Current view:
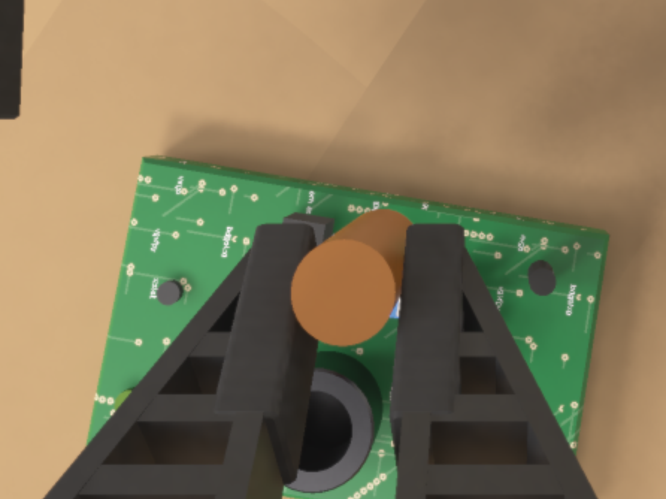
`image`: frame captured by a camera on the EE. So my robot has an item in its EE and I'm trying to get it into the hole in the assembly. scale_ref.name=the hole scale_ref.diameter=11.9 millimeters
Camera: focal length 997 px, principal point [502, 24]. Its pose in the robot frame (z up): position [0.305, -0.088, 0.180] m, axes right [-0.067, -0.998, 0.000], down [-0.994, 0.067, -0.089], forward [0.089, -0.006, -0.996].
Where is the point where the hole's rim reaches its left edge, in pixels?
[273, 431]

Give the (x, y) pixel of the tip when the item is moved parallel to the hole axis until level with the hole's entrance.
[385, 244]

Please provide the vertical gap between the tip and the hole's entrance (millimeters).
4.5

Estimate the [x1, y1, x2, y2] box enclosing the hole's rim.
[273, 390, 352, 472]

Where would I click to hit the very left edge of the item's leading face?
[342, 248]

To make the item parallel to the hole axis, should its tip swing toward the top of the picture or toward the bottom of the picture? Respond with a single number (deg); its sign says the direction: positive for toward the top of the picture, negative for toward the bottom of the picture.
0

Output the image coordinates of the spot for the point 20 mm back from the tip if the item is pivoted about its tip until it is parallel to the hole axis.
[363, 270]

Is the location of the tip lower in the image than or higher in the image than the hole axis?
higher

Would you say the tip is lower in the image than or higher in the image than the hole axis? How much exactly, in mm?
27.5 mm higher

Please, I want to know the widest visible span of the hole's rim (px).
82

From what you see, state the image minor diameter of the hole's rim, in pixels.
78

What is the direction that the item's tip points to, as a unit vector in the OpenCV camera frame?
[0.00, 0.09, 1.00]

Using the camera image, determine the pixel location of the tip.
[381, 248]

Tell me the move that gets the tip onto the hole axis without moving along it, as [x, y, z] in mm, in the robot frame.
[-26.7, 12.4, 0.0]

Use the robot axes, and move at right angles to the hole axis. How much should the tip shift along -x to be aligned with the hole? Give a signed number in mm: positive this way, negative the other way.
+26.7

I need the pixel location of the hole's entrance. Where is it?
[312, 431]

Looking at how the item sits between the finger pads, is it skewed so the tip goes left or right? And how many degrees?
0 degrees

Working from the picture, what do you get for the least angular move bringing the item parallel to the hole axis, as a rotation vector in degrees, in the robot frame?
[0, 0, 0]

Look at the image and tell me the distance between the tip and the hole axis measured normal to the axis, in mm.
29.5
